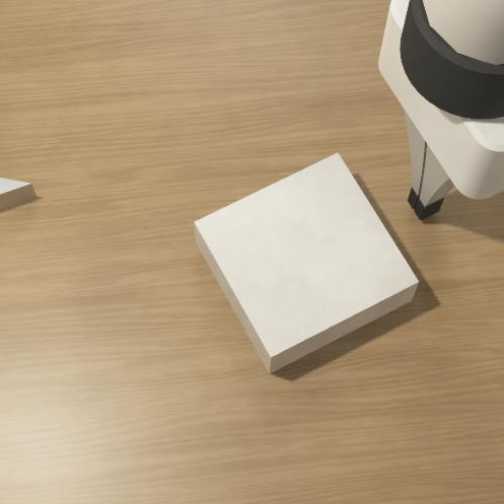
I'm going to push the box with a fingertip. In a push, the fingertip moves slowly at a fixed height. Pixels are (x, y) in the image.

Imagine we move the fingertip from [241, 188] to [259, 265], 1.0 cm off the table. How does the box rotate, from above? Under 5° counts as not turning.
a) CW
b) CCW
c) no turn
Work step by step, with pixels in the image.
In the image, it goes mostly down.
The center of mass is at [304, 261]. Projected to the push's height, it's at [303, 265].
The push's line passes left of the center of mass.
Pushing down, left of the center of mass, turns it counterclockwise.
Answer: b
